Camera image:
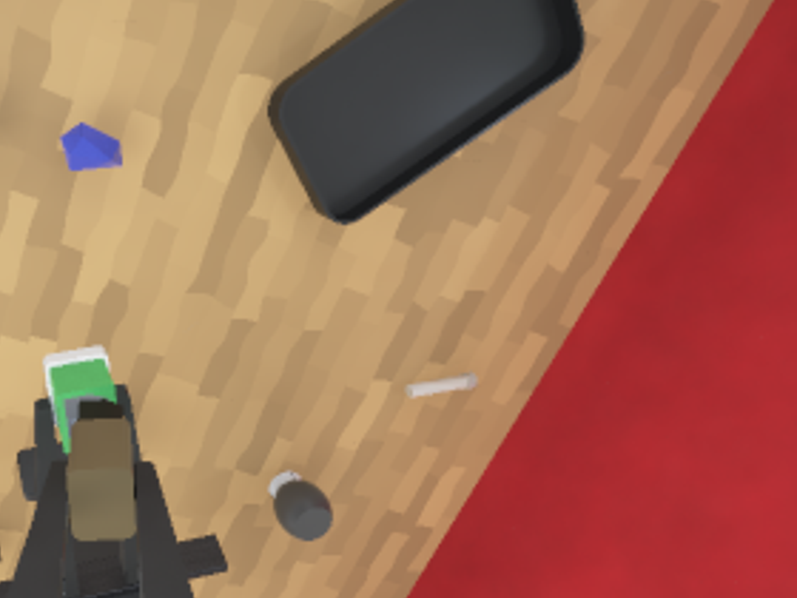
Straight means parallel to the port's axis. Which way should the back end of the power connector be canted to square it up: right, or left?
It should be canted right.
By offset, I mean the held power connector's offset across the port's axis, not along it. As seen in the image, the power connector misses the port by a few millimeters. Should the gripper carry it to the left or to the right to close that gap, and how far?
To the left, 4.0 mm
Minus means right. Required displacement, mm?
4.0 mm
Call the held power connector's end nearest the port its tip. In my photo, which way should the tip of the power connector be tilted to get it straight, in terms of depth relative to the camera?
Toward the camera
